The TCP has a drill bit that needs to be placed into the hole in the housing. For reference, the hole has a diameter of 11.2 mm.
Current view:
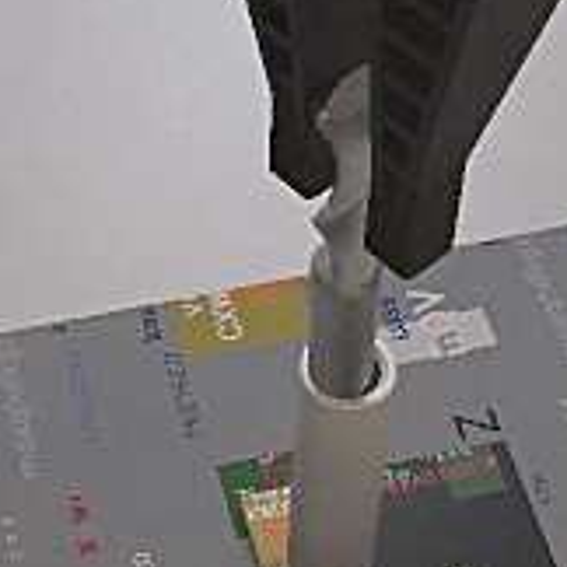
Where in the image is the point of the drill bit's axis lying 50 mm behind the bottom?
[348, 227]
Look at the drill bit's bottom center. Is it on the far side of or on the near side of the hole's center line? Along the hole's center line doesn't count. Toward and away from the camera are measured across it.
near side
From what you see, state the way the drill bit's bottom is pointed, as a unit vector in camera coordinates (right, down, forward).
[-0.01, 0.51, 0.86]
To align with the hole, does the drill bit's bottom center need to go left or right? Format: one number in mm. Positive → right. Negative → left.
1.6
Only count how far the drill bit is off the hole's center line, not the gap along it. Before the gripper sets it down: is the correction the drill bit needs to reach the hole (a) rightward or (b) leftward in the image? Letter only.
a
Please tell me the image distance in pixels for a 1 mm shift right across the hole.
5.9
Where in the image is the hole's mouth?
[349, 367]
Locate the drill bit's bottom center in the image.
[339, 371]
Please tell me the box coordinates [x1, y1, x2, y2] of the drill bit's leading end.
[313, 347, 365, 394]
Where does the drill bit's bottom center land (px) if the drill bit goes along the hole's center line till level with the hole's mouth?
[338, 380]
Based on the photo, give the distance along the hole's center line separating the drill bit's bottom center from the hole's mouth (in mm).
2.7 mm
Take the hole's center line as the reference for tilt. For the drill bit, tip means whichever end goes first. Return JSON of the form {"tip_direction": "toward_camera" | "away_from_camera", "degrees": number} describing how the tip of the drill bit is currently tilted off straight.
{"tip_direction": "away_from_camera", "degrees": 12}
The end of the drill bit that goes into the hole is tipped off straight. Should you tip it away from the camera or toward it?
toward
